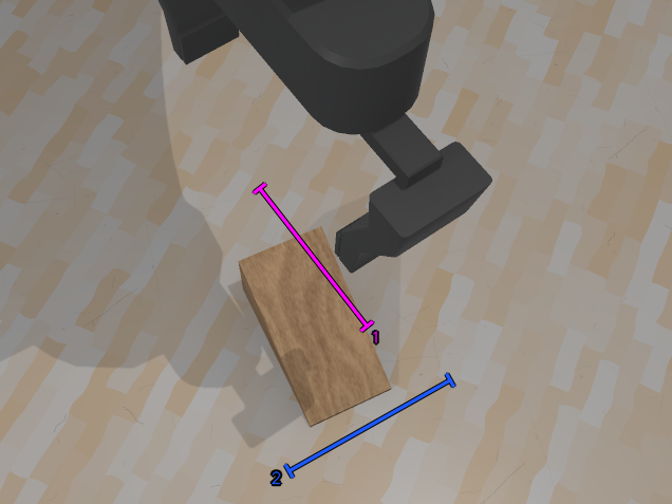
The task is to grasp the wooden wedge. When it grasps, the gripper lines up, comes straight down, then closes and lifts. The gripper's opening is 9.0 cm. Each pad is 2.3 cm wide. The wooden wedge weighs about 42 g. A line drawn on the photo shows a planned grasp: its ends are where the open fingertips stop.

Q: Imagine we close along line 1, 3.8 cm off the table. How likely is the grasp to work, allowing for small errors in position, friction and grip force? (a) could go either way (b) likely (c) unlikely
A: c
